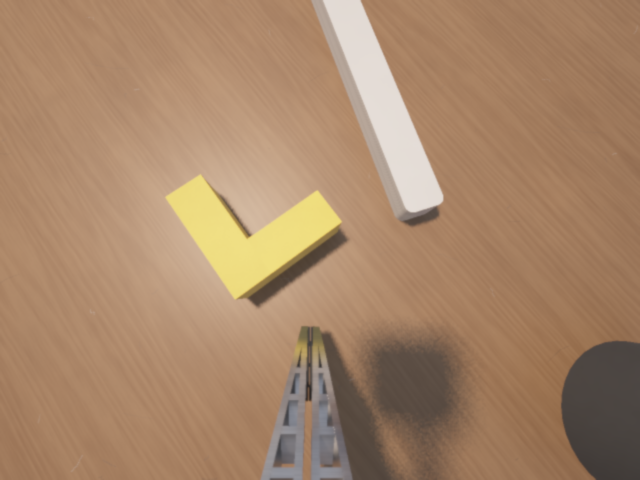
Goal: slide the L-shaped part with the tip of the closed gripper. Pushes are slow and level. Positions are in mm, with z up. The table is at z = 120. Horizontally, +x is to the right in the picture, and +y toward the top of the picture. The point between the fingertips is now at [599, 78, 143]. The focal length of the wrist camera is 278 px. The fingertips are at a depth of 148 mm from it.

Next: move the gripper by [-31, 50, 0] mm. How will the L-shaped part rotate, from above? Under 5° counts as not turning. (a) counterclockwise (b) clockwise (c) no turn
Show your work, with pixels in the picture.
The push goes from [310, 335] to [255, 242].
In the picture, it goes mostly up.
The center of mass is at [253, 237]. Projected to the push's height, it's at [250, 234].
The push's line passes through the center of mass.
Pushing up, through the center of mass, slides it with almost no turn.
Answer: c

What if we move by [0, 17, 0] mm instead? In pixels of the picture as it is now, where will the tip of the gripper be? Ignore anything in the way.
[310, 303]
